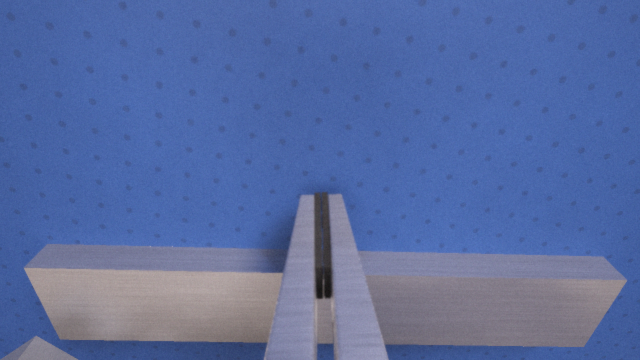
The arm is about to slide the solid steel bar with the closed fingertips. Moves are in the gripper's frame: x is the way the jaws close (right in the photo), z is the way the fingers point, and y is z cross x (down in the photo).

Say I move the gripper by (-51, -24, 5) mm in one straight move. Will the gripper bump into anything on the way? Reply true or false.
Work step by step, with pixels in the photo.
Path of the gripper's tip: (321, 209) to (153, 148)
Height above the table: 8 mm to 8 mm
Nothing is in the way.
Answer: false
